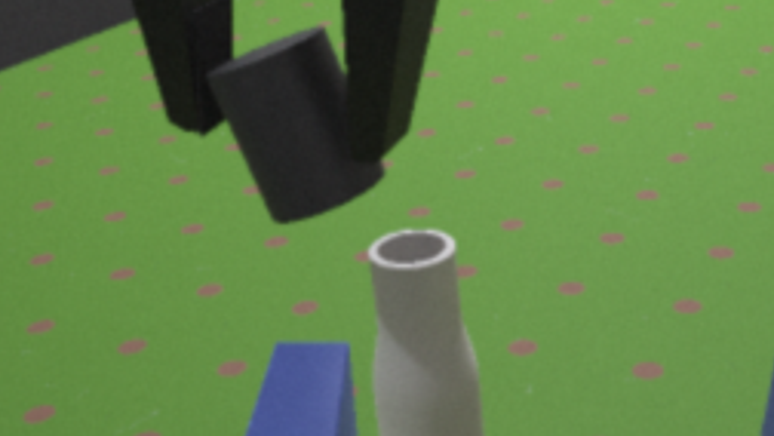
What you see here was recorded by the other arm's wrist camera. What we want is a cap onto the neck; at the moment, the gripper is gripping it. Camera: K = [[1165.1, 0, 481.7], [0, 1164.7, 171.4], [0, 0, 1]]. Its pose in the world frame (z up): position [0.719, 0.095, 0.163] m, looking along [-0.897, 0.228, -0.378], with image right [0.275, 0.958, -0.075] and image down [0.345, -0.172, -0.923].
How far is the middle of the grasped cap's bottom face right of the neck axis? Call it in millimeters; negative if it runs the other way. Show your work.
Leading end at (329, 195), neck at (411, 247)
Gap along the axis ≈ 14.1 mm
Pushed straight on, it lands at (340, 271)
Its miss has a component of 74.1 px left
Scale that way ≈ 5.84 px/mm
Offset = 74.1 / 5.84 = 12.7 mm
Final answer: -12.7
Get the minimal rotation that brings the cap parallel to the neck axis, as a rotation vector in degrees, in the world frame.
[-15, 11, 0]
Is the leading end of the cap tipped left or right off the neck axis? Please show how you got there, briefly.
Leading end at (329, 195)
20 mm back along its center line: (280, 84)
If it were straight, that would be at (313, 80)
The difference has a component of 34.7 px left
At about 6.35 px/mm, that's 34.7 / 6.35 = 5.5 mm
Its upper end leans asin(5.5 / 20) = 16° that way, so its leading end points right
Final answer: Right
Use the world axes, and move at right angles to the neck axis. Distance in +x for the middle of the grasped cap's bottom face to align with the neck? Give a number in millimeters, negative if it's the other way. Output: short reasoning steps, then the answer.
Move right ≈ 12.7 mm, along [0.14, 0.99, 0.00]
Move away from the camera ≈ 5.9 mm, along [-0.99, 0.14, 0.00]
x: 12.7 × 0.14 + 5.9 × -0.99 = -4.1 mm
Final answer: -4.1
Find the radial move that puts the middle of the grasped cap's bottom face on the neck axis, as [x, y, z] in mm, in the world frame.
[-4.0, 13.4, 0.0]
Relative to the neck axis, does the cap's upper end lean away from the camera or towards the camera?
Away
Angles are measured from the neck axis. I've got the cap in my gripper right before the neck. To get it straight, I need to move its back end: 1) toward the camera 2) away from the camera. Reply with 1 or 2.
1
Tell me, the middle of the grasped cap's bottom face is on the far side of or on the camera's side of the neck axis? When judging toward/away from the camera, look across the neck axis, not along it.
Camera's side
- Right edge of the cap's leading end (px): (386, 172)
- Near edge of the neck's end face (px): (415, 266)
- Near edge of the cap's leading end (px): (326, 212)
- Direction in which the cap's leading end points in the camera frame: [0.36, 0.90, 0.25]
